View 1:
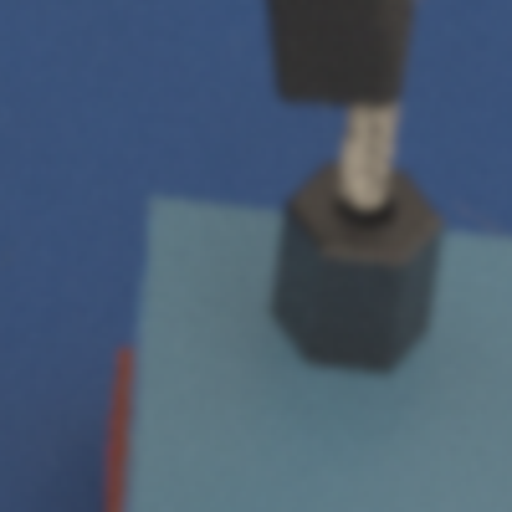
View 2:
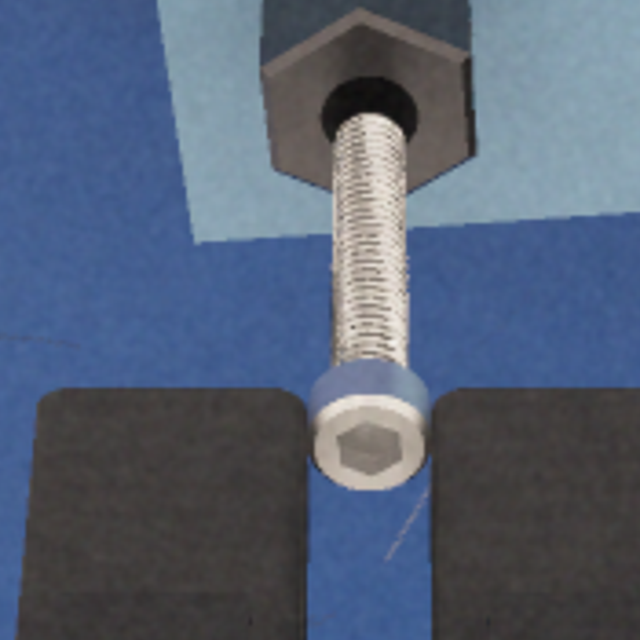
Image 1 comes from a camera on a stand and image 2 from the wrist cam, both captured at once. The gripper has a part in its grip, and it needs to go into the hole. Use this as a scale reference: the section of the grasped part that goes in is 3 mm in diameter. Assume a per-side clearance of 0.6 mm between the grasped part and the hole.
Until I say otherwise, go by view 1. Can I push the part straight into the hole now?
Yes. It's lined up and straight, so guide it straight in.
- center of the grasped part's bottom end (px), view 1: (361, 191)
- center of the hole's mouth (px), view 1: (365, 207)
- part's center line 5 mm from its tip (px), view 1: (369, 134)
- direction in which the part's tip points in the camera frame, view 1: [0.02, 0.82, 0.58]
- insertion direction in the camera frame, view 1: [0.03, 0.82, 0.58]
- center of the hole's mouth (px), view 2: (369, 117)
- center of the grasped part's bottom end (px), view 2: (369, 141)
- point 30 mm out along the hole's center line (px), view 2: (369, 604)
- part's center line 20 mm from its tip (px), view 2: (369, 448)
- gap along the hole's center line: 1.3 mm
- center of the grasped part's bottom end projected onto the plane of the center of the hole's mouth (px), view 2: (369, 124)
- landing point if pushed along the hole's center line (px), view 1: (359, 206)
